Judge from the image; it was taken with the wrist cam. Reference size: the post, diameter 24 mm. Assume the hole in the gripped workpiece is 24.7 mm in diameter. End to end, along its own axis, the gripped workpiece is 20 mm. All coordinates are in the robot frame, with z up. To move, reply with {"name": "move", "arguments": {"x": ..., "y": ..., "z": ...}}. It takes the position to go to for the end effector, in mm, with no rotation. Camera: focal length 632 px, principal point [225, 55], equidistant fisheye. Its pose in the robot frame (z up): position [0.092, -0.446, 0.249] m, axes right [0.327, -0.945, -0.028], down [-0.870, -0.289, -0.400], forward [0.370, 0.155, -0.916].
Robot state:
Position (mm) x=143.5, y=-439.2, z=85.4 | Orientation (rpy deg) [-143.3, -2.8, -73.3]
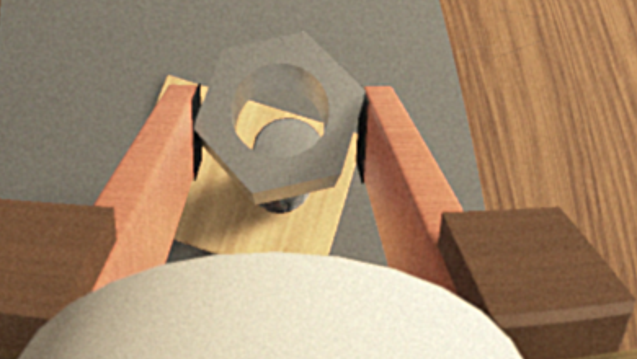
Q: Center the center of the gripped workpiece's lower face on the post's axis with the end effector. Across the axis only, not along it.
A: {"name": "move", "arguments": {"x": 144.7, "y": -443.2, "z": 85.4}}

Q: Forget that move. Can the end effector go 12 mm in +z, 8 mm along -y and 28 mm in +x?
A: {"name": "move", "arguments": {"x": 171.5, "y": -447.2, "z": 97.4}}

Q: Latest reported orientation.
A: [-143.3, -2.8, -73.3]
